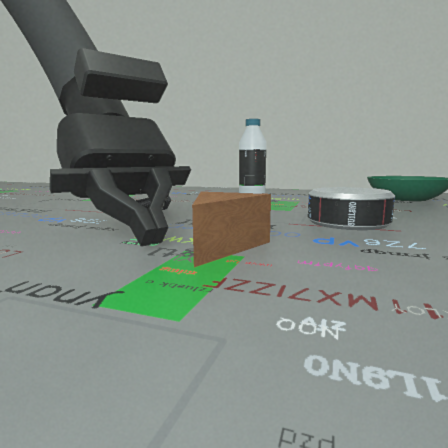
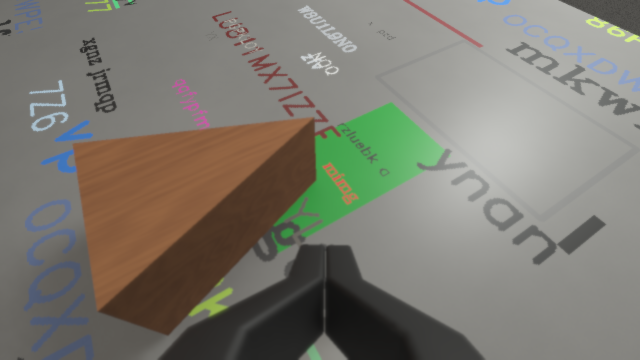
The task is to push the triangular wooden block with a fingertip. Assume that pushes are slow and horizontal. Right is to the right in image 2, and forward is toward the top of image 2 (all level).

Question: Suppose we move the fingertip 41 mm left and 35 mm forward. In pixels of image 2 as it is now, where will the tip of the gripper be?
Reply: (227, 188)

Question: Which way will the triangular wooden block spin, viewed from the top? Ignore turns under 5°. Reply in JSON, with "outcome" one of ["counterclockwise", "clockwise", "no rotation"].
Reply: {"outcome": "counterclockwise"}
